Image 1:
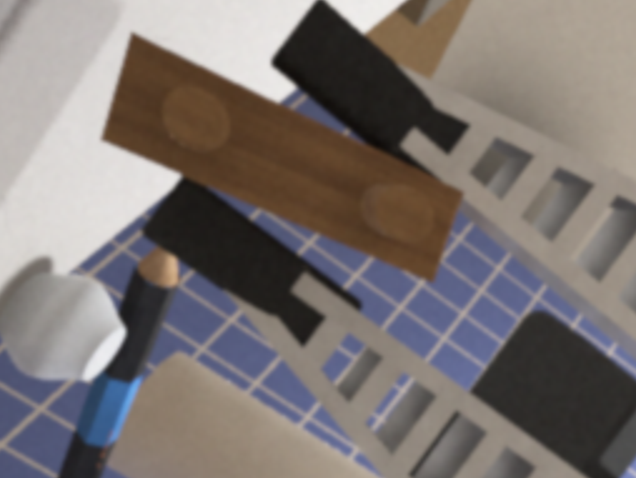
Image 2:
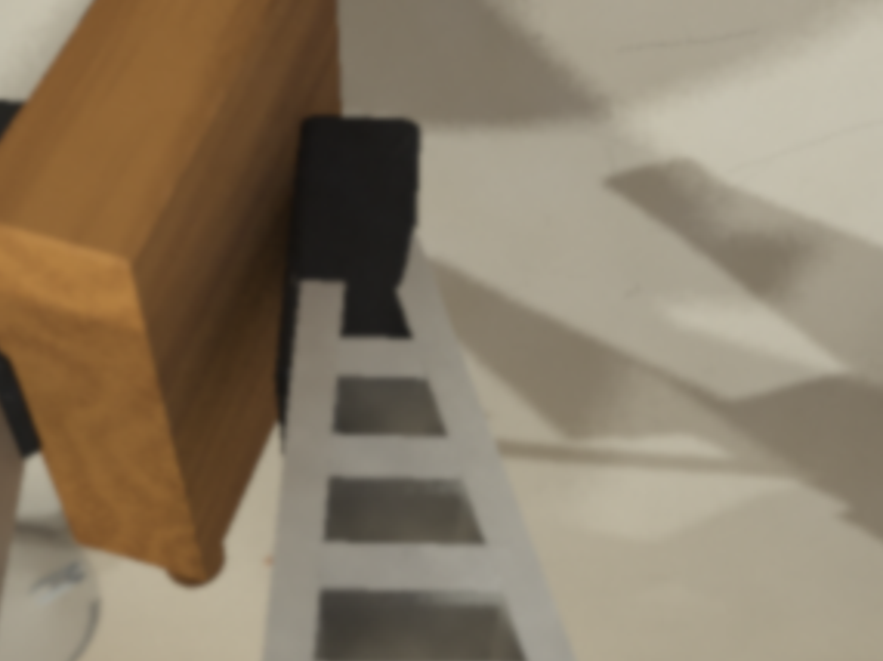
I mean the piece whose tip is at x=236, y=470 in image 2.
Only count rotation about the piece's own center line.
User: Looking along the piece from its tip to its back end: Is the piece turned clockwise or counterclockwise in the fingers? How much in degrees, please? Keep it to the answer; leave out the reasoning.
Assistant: counterclockwise, 16 degrees
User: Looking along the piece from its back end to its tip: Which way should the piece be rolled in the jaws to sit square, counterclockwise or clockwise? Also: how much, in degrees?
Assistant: counterclockwise, 16 degrees
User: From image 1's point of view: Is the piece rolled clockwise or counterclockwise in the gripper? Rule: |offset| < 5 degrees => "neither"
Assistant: counterclockwise
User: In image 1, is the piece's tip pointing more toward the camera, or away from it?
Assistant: toward
